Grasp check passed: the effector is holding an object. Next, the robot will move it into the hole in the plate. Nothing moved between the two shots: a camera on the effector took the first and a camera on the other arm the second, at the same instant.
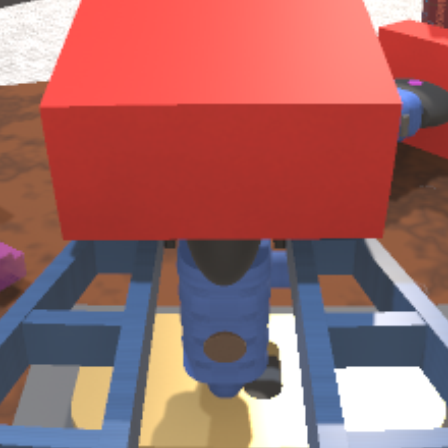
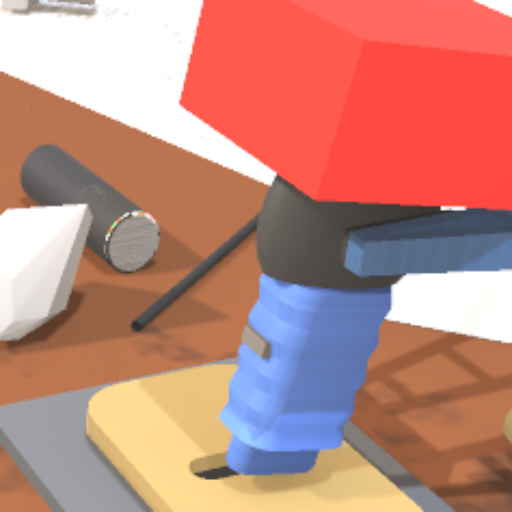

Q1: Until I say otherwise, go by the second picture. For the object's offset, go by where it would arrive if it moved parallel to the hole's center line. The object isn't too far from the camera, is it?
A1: No, it isn't.
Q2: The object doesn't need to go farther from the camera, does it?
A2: Yes, it does.
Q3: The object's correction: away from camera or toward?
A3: Away from the camera.
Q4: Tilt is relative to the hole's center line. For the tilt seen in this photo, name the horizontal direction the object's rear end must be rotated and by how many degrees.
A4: Left, 9.4°
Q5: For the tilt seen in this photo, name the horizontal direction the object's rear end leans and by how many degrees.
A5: Right, 9.4°
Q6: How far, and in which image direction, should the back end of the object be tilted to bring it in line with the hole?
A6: 9.4° to the left
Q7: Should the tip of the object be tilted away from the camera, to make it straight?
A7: Yes
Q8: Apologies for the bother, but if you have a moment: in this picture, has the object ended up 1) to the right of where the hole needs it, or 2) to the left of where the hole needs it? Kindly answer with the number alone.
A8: 1
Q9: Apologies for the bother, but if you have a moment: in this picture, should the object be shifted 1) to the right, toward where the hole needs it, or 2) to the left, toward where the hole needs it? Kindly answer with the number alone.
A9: 2
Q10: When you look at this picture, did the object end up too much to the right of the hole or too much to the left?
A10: right
